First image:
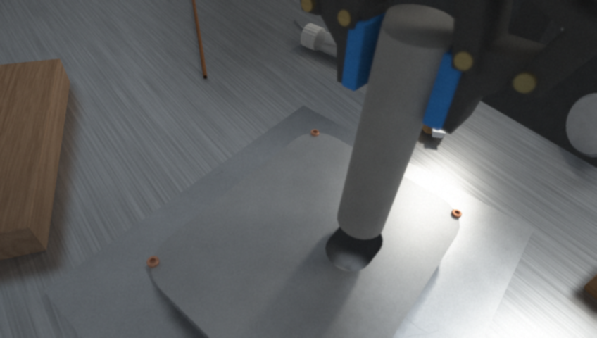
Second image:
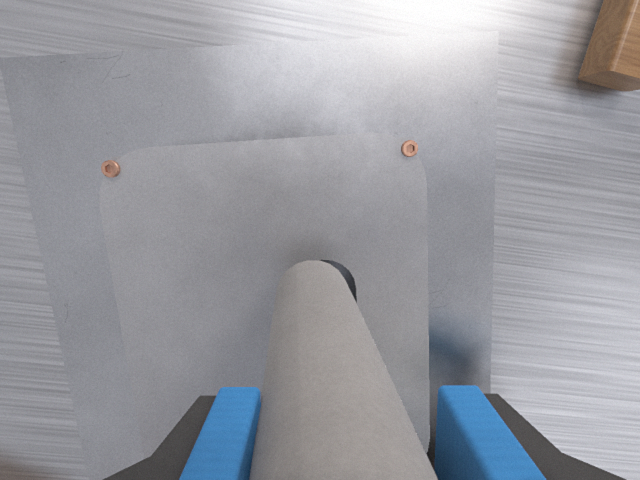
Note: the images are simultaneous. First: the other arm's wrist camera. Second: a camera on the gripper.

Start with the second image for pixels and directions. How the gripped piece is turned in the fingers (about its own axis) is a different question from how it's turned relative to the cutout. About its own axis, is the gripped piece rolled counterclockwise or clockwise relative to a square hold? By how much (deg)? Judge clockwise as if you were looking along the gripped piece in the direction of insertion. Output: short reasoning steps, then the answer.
Across its tip, its midline runs from [286, 324] to [351, 293]
Square in the fingers, that would run from [283, 309] to [354, 307]
So it's rolled about 25° counterclockwise
Answer: counterclockwise, 25°
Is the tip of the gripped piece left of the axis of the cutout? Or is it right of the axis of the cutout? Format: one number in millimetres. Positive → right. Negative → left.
-1.8
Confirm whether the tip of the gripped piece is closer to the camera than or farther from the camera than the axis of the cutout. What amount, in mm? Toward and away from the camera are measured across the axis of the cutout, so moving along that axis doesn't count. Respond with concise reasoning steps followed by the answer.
The second image: tip at [319, 308], cutout at [324, 304]
The first image: tip at [362, 211], cutout at [354, 243]
Let g be the gap along the axis, d the offset away from the second image's camera, and s the offset to the right in the second image
s ≈ -1.8 mm
In the second image it looks 0.9 mm out along the axis: 0.36 g + 0.93 d + 0.02 s = 0.9
In the first image it looks 14.1 mm out along the axis: 0.56 g - 0.8 d - 0.19 s = 14.1
Solving: g = 16.7 mm, d = -5.5 mm
Answer: closer, 5.5 mm
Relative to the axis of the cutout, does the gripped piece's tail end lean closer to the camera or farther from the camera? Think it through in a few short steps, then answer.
Tip at [319, 308]
50 mm back along its center line: [337, 407]
If it were straight, that would be at [338, 417]
The difference has a component of 10.0 px closer to the camera
At about 5.25 px/mm, that's 10.0 / 5.25 = 1.9 mm
Its tail end leans asin(1.9 / 50) = 2° that way, so its tip points farther from the camera
Answer: closer
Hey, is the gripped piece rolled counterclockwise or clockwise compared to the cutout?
counterclockwise
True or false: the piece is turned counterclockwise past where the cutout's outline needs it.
True
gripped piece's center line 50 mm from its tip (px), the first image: [390, 121]
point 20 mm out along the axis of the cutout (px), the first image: [362, 217]
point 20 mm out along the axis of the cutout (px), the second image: [329, 330]
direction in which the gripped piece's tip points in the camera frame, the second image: [-0.06, -0.17, 0.98]
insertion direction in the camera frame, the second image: [-0.07, -0.21, 0.98]
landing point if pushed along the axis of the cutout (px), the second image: [315, 290]
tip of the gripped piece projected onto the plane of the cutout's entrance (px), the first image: [356, 233]
